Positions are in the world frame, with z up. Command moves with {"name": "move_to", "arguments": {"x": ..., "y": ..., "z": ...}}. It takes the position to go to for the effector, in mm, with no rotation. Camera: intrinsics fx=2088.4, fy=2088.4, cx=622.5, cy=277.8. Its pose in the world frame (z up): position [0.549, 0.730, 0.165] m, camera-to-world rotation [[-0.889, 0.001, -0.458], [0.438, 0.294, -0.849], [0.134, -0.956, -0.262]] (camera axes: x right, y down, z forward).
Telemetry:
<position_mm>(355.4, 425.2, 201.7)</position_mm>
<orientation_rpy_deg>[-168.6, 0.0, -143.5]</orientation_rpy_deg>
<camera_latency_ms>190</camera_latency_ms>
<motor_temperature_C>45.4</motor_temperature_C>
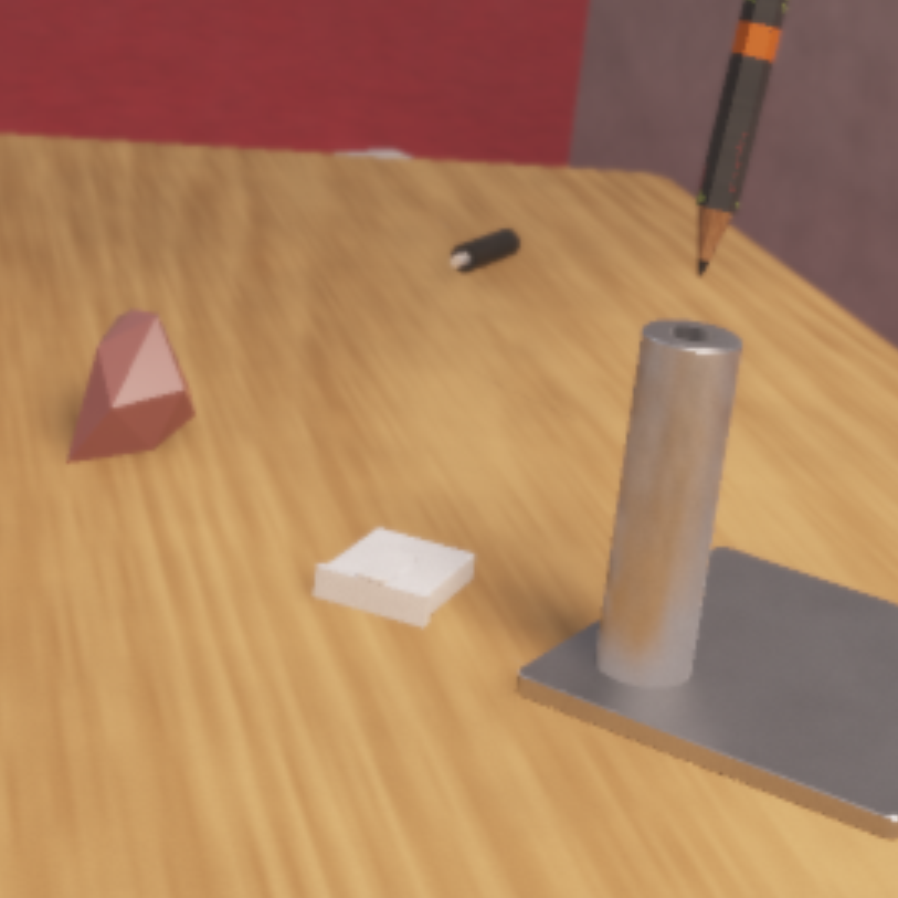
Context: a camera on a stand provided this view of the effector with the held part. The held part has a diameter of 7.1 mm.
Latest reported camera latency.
190 ms
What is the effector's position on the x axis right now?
355.4
